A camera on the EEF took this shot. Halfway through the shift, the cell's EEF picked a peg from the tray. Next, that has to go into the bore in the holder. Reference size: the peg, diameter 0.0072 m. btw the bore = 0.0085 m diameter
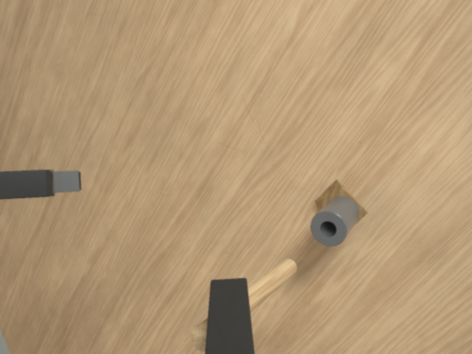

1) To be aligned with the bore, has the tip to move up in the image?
yes
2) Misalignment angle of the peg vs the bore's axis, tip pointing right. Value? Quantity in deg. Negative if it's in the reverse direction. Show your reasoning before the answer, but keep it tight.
Tip at (289, 267)
50 mm back along its center line: (235, 311)
If it were straight, that would be at (237, 325)
The difference has a component of 3.2 px left
At about 2.81 px/mm, that's 3.2 / 2.81 = 1.1 mm
Its back end leans asin(1.1 / 50) = 1° that way, so its tip points right
Final answer: +1
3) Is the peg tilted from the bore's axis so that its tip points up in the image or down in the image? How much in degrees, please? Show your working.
Tip at (289, 267)
50 mm back along its center line: (235, 311)
If it were straight, that would be at (237, 325)
The difference has a component of 12.8 px up in the image
At about 2.76 px/mm, that's 12.8 / 2.76 = 4.6 mm
Its back end leans asin(4.6 / 50) = 5° that way, so its tip points down in the image
Final answer: down, 5°
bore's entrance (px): (328, 229)
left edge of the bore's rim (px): (320, 227)
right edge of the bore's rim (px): (336, 230)
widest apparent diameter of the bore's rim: 17 px
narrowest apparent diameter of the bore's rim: 15 px
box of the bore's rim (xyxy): [320, 221, 336, 236]
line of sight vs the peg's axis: 27°
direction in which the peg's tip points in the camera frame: [0.49, -0.08, 0.87]
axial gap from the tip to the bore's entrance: 36.4 mm
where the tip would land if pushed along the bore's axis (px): (312, 240)
